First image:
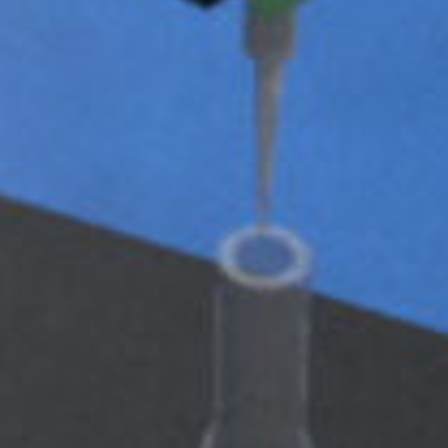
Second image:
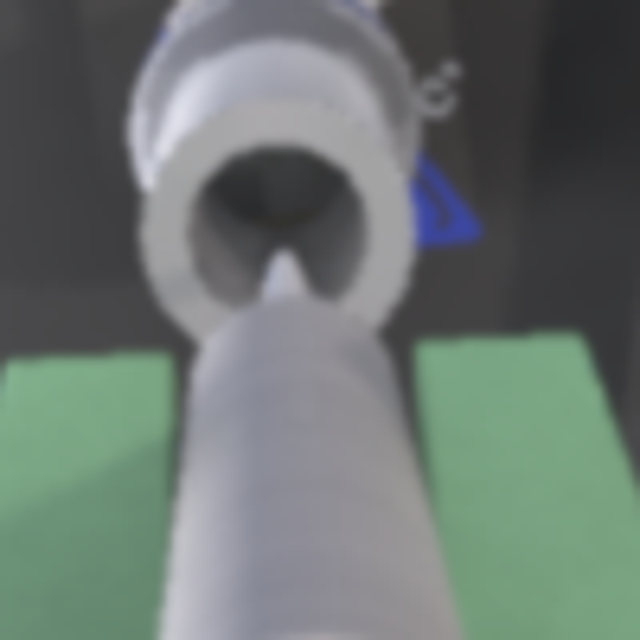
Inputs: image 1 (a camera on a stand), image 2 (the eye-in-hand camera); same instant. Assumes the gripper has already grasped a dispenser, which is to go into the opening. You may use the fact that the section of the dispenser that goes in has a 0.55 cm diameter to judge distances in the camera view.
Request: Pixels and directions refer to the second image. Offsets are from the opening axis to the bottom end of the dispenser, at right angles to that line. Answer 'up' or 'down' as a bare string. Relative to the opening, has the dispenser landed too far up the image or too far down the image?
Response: down
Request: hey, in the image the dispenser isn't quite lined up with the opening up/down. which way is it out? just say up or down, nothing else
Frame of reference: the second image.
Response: down
